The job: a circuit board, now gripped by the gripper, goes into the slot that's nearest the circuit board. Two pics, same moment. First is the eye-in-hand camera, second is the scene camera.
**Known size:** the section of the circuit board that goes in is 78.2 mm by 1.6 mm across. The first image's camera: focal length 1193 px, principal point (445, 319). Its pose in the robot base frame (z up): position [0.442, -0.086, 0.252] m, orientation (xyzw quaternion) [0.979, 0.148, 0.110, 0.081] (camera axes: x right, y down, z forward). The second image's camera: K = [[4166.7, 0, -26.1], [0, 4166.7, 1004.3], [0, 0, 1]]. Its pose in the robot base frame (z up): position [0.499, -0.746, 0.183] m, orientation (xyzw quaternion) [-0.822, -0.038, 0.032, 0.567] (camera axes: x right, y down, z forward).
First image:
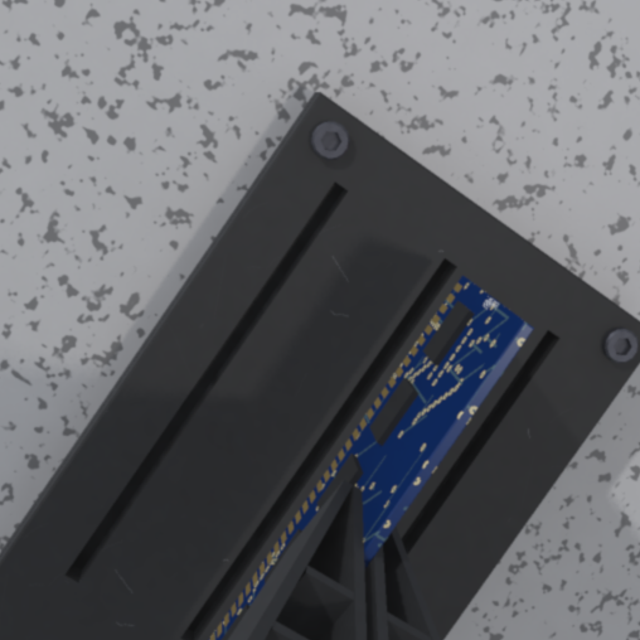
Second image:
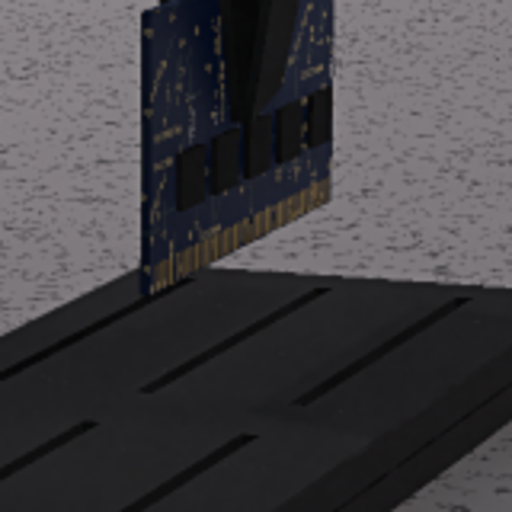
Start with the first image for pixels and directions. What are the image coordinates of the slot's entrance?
(317, 454)
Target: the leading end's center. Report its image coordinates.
(325, 479)
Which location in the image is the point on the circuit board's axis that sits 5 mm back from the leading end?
(329, 489)
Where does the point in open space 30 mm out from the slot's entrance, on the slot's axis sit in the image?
(336, 515)
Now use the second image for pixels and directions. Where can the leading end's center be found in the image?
(240, 246)
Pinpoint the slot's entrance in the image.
(238, 337)
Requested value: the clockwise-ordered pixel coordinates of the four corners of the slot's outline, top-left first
(135, 391), (315, 288), (331, 289), (153, 392)
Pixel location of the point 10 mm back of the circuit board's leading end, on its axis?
(241, 177)
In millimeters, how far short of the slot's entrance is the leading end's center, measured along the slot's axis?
13.4 mm
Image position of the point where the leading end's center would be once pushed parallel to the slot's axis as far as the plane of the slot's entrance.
(239, 337)
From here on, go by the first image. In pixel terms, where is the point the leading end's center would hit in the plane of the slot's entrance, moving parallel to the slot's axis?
(318, 454)
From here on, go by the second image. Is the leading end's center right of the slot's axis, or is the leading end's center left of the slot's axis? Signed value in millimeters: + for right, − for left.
0.1
